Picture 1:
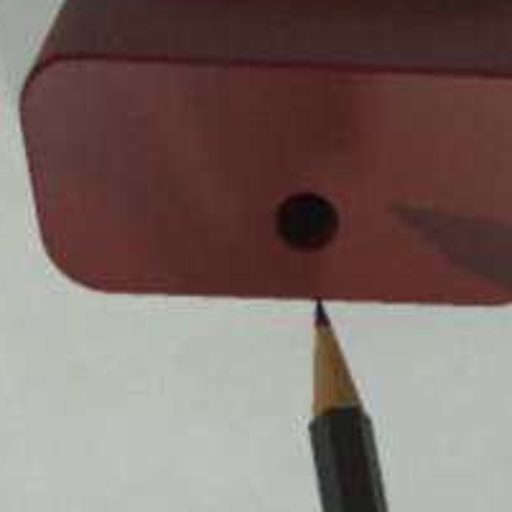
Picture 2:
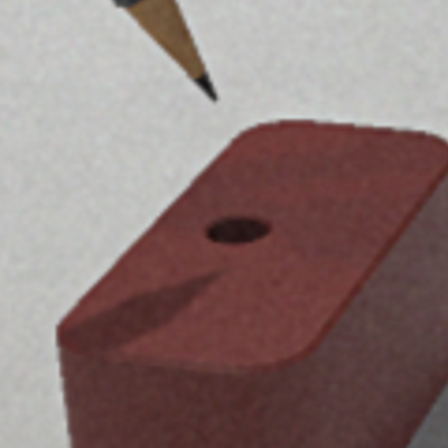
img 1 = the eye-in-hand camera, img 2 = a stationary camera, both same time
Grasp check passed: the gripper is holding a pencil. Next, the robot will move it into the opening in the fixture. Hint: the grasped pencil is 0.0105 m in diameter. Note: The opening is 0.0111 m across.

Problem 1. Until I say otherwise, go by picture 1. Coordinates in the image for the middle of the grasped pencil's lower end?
x=318, y=301
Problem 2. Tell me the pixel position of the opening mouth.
x=307, y=223
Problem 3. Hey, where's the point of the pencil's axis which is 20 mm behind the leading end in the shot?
x=336, y=405
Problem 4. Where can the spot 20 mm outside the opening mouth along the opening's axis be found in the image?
x=304, y=279
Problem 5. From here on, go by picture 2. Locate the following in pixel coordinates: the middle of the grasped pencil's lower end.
x=216, y=100
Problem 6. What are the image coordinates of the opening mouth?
x=237, y=229
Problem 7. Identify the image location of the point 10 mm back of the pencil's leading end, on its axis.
x=184, y=53
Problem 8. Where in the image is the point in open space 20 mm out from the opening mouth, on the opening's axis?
x=228, y=124
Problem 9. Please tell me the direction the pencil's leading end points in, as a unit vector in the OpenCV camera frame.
[0.46, 0.75, 0.47]
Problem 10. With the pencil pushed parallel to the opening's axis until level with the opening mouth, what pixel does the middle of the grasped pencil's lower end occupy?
x=228, y=234
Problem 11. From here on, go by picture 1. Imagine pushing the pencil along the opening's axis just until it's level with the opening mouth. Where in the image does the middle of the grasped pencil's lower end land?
x=320, y=228
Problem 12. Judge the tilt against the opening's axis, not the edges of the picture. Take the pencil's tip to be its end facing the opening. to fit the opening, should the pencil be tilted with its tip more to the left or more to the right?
right
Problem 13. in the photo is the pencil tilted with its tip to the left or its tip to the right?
left
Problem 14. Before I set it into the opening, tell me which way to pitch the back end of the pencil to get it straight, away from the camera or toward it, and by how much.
Toward the camera by 25°
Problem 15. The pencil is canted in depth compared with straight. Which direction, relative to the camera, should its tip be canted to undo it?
Away from the camera
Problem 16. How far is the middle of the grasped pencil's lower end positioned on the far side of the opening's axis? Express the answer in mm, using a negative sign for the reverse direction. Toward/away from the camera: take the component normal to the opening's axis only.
0.8
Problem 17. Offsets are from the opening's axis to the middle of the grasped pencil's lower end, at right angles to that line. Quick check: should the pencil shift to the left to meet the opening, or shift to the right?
It should shift to the left.
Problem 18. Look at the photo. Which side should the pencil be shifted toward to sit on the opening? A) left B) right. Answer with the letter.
A
